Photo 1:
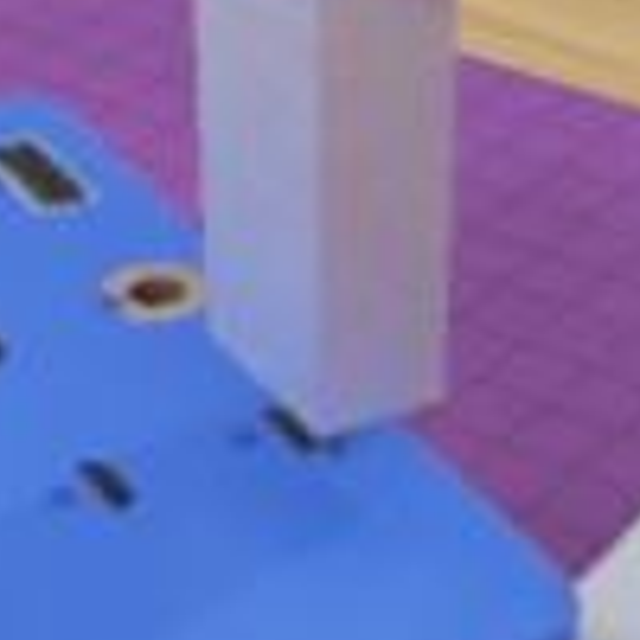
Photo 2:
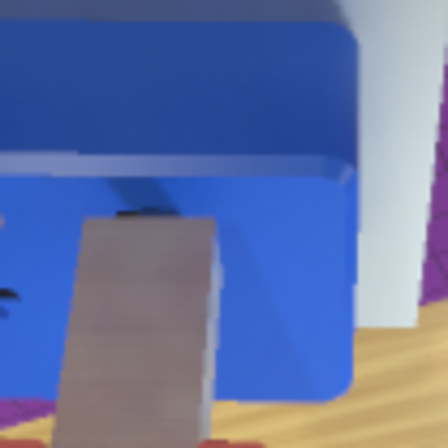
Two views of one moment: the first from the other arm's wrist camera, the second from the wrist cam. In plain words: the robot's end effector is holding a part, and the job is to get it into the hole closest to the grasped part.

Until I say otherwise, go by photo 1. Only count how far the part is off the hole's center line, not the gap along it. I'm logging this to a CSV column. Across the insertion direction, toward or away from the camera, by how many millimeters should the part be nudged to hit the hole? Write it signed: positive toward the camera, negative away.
-1.9
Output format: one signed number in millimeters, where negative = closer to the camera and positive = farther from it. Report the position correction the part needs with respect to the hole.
1.9
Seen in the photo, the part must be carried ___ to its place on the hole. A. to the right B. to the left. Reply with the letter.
B
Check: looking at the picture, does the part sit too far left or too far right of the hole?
Too far right
